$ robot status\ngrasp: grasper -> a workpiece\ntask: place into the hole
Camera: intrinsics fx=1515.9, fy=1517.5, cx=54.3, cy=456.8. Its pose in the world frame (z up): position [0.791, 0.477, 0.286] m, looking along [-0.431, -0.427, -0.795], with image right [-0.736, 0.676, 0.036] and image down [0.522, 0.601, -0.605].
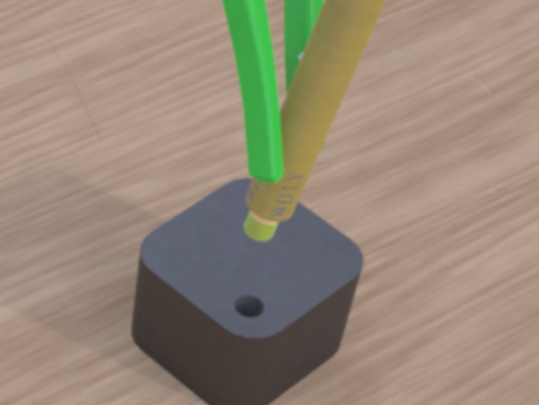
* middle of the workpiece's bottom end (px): x=258, y=231
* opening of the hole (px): x=249, y=306
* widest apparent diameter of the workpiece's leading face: 30 px
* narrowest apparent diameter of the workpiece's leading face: 19 px
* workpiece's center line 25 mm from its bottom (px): x=291, y=151
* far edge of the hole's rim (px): x=251, y=295
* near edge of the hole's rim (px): x=247, y=317
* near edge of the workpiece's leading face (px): x=256, y=240
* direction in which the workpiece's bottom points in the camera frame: [-0.21, 0.62, 0.76]
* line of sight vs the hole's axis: 44 degrees
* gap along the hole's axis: 23.9 mm
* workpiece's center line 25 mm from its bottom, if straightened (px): x=273, y=152
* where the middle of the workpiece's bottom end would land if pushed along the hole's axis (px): x=244, y=299
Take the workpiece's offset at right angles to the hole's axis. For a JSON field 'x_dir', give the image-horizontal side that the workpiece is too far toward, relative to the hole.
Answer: left
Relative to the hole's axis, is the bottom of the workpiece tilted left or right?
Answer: left
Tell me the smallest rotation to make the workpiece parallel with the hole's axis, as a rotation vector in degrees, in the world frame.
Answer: [5, 8, 0]
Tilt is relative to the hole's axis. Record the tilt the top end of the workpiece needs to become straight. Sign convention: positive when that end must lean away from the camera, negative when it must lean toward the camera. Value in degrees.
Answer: -4°
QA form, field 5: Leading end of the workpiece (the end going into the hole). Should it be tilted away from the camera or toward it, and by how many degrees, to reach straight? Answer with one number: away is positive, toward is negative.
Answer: 4°
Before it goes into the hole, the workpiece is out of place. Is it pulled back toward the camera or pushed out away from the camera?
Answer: Pushed out
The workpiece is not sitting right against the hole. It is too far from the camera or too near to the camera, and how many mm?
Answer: Too far from the camera, by 2.2 mm.
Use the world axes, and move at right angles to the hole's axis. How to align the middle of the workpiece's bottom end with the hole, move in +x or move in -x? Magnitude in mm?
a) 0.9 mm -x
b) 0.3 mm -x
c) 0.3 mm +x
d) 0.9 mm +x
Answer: d
